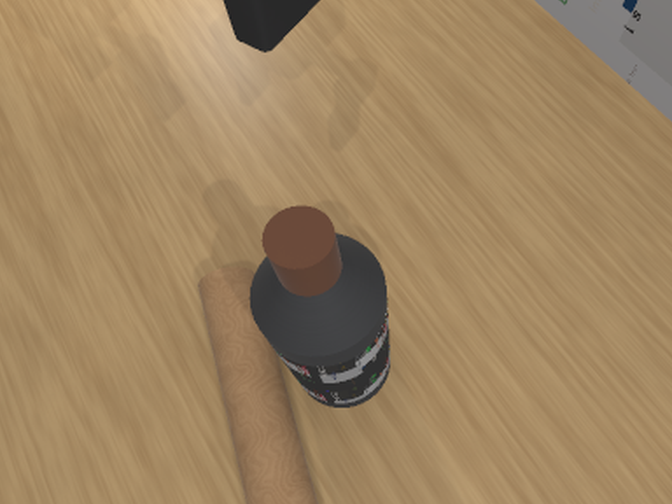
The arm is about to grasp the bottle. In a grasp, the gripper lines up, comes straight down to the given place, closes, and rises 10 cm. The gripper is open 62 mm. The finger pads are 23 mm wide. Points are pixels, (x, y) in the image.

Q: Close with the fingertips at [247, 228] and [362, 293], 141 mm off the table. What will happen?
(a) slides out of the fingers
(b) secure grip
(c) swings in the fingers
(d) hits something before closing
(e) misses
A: b
